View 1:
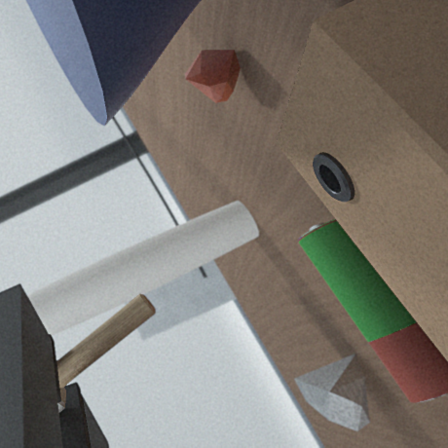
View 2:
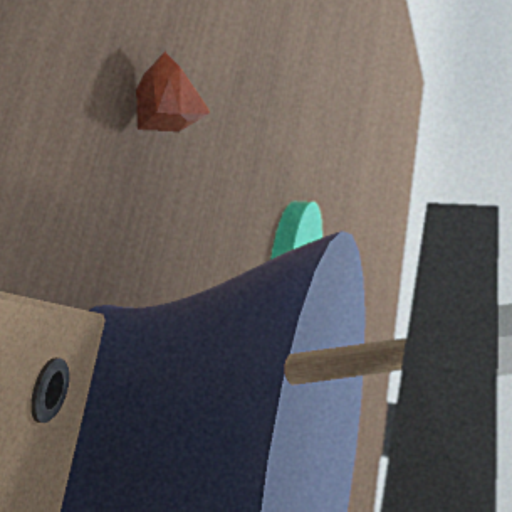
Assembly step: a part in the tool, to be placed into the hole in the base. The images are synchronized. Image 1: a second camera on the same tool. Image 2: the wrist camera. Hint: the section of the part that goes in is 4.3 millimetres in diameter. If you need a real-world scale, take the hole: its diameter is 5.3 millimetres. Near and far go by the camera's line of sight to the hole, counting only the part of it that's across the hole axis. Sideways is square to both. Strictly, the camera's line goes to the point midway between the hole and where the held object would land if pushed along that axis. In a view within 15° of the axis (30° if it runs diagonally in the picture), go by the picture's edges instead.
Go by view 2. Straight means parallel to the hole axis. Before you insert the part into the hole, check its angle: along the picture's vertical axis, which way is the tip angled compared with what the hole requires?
Down
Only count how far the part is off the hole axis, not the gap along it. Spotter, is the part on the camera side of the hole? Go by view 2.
Yes
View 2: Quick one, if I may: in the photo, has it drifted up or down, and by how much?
Up, 5.6 mm
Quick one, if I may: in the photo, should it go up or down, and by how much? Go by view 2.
Down, 5.6 mm
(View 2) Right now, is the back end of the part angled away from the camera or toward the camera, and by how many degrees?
Toward the camera, 12 degrees
